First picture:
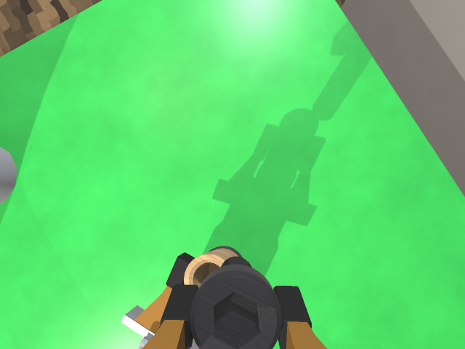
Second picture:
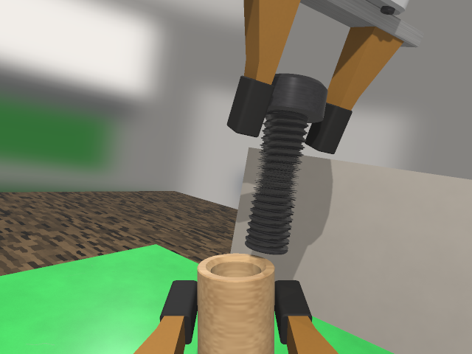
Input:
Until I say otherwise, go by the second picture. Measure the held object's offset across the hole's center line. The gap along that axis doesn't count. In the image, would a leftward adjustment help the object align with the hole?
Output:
Yes
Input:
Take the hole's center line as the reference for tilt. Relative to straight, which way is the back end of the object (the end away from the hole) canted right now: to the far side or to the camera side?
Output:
Far side
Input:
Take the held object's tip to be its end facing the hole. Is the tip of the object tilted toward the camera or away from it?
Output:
toward
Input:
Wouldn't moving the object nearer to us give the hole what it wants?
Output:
Yes
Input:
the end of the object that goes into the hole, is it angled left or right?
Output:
left
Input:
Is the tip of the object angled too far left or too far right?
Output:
Too far left
